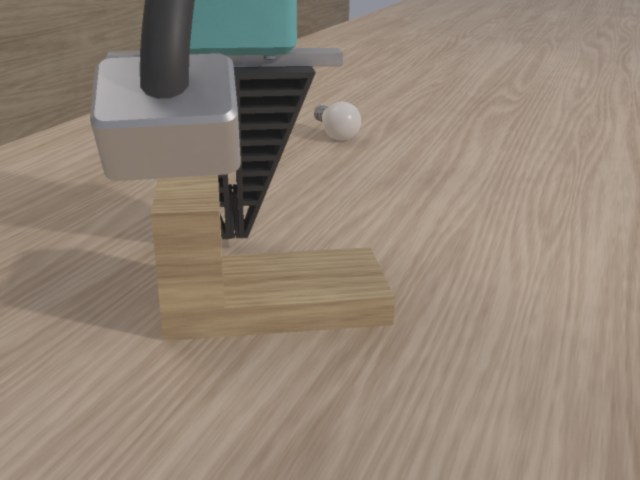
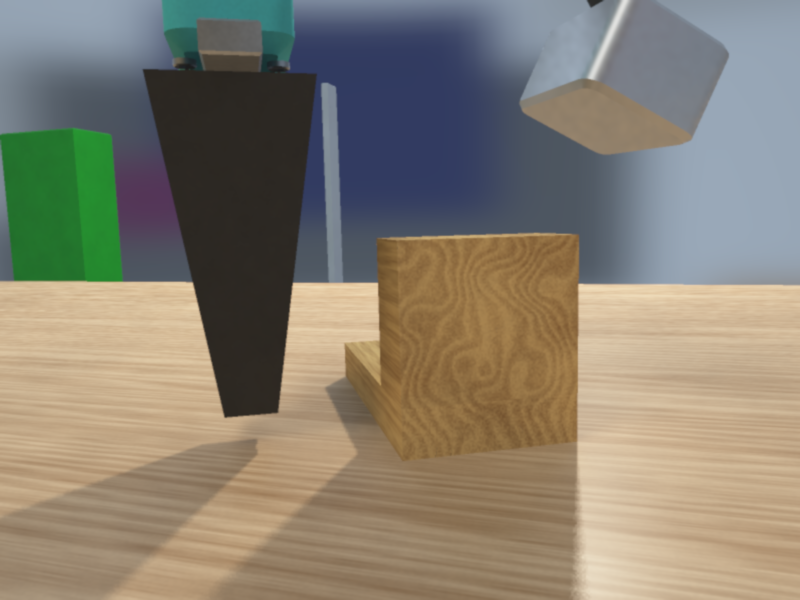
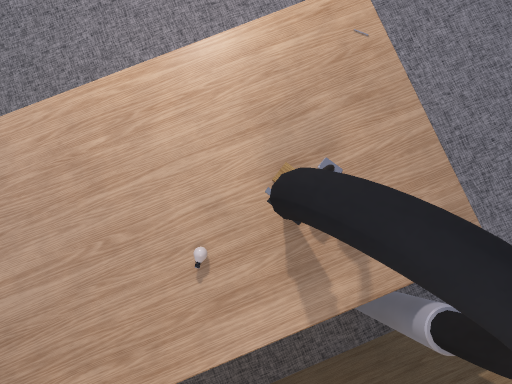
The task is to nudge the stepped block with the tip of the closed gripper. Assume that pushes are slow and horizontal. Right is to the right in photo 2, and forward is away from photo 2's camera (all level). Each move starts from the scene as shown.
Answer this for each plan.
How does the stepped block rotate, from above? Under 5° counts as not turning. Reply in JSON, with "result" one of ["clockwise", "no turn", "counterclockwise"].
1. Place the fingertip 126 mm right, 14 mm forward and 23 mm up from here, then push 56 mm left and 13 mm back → {"result": "clockwise"}
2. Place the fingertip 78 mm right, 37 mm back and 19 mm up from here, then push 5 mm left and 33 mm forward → {"result": "counterclockwise"}
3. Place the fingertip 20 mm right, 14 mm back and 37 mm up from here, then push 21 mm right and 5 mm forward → {"result": "counterclockwise"}
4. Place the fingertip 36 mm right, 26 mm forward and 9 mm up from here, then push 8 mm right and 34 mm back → {"result": "counterclockwise"}
